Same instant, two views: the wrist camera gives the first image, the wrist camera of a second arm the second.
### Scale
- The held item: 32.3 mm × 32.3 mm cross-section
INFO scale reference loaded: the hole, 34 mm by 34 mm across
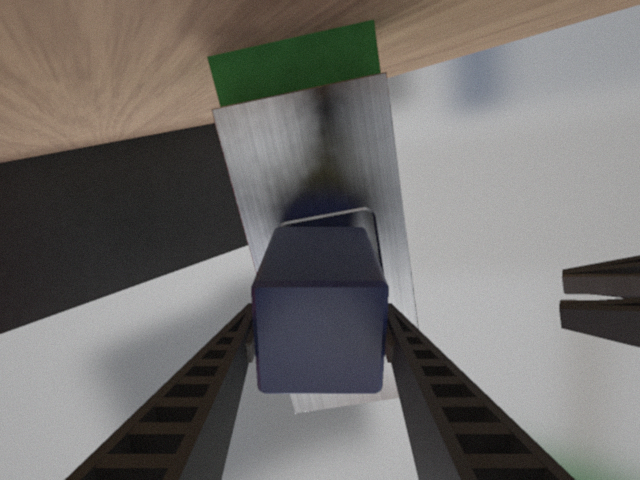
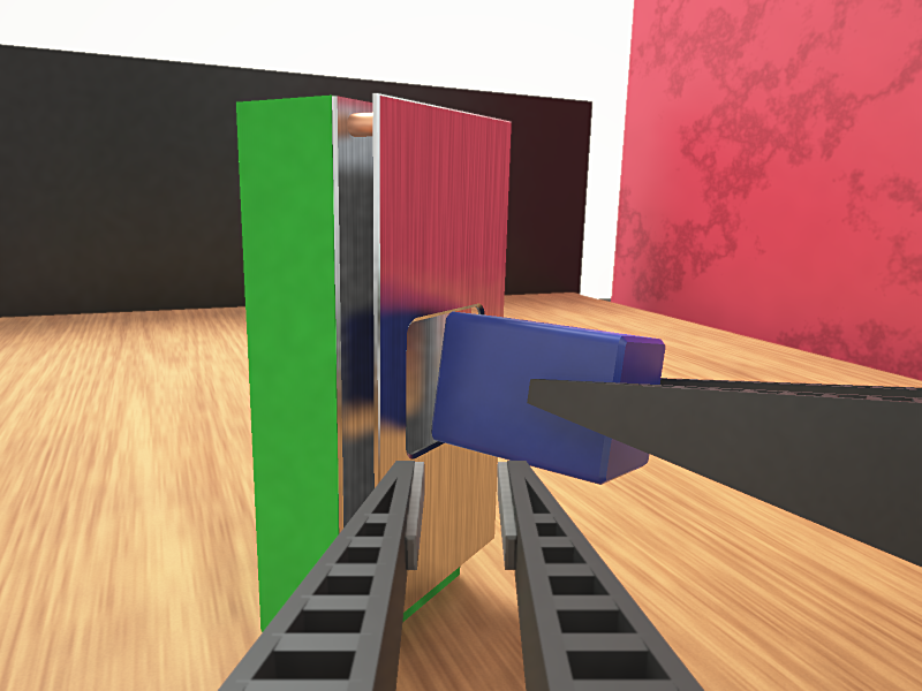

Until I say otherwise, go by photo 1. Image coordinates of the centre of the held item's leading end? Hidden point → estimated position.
[320, 268]

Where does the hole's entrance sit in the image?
[332, 261]

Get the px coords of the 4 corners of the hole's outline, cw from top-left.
[277, 226], [371, 208], [384, 294], [297, 308]

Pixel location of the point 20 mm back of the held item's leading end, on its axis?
[320, 294]

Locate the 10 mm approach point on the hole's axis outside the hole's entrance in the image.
[333, 272]

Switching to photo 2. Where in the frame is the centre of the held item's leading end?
[470, 374]

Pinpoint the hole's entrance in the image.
[447, 377]

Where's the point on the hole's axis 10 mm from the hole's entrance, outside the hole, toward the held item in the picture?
[480, 384]

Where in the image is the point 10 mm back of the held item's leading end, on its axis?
[502, 381]

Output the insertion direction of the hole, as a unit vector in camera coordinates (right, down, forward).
[-0.84, -0.14, 0.52]

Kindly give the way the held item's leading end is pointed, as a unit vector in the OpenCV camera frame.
[-0.83, -0.14, 0.53]

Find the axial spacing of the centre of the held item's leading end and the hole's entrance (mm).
4

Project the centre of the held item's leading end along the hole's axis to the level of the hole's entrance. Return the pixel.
[458, 372]

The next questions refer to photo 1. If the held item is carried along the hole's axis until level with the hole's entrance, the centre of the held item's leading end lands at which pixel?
[320, 264]

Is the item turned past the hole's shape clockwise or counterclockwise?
clockwise

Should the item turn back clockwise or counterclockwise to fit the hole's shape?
counterclockwise

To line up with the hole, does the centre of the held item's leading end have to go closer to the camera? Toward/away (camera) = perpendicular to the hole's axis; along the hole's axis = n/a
yes

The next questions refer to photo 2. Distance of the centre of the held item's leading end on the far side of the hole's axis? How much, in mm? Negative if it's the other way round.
4

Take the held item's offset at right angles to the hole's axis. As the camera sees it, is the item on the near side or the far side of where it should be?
the far side
